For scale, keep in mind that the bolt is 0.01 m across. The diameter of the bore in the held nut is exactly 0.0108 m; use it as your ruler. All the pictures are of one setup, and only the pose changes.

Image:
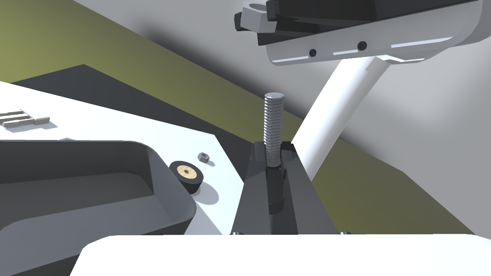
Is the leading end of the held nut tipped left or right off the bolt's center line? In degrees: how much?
10.9° left

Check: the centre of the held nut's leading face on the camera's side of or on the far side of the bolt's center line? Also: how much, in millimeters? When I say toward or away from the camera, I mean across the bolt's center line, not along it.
8.4 mm to the far side

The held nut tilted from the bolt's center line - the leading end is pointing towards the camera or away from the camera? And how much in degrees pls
15.1° away

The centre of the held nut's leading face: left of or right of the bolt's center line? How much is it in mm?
9.0 mm left

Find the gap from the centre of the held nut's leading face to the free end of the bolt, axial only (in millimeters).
30.5

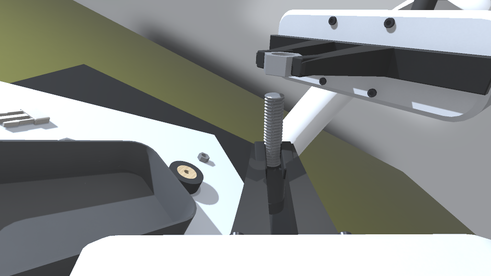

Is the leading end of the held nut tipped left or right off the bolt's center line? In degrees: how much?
2.6° left

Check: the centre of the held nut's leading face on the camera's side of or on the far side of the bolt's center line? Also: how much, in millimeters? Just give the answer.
1.2 mm to the camera's side

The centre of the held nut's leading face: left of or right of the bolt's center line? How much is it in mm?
2.9 mm right

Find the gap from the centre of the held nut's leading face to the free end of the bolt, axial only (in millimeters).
10.7
